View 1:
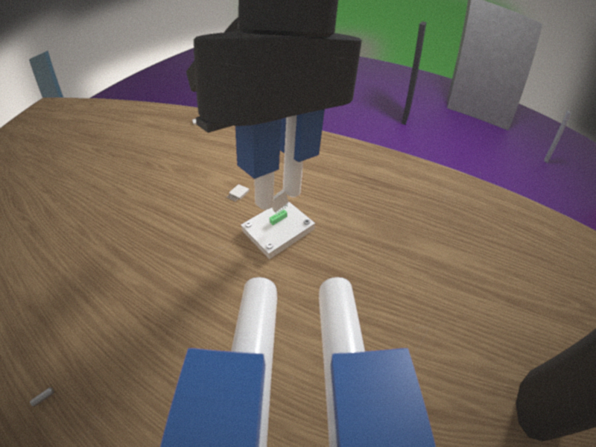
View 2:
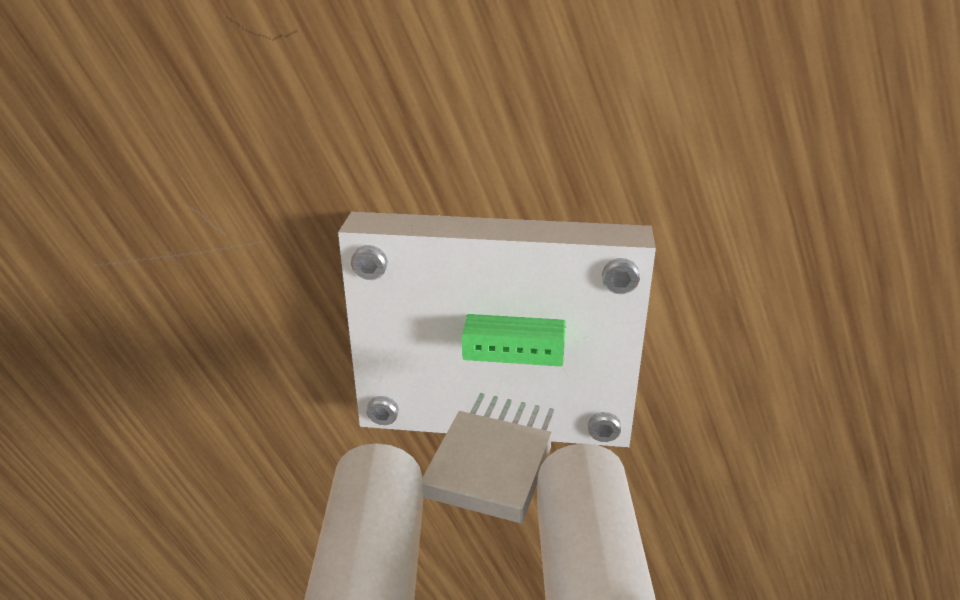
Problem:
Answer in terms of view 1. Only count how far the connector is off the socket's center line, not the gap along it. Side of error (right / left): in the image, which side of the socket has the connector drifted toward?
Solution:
Right
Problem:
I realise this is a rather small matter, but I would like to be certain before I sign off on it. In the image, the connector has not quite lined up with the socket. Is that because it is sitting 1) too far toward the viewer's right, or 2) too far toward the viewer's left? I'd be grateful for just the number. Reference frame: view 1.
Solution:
1
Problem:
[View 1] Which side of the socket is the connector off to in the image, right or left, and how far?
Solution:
Right, 4.2 mm
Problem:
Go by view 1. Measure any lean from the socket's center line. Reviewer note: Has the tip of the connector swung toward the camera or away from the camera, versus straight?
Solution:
The tip has swung 9° away from the camera.
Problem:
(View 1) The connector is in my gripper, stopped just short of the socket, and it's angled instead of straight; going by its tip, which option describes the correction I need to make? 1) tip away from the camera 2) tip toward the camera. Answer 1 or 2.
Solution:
2
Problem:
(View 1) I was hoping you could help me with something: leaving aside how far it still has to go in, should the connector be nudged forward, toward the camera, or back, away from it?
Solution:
back
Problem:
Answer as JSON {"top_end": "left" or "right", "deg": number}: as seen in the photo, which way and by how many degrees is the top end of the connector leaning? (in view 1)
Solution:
{"top_end": "left", "deg": 9}
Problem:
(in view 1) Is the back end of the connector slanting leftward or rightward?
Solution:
It slants leftward.
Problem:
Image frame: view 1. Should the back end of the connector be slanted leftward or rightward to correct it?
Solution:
It should be slanted rightward.
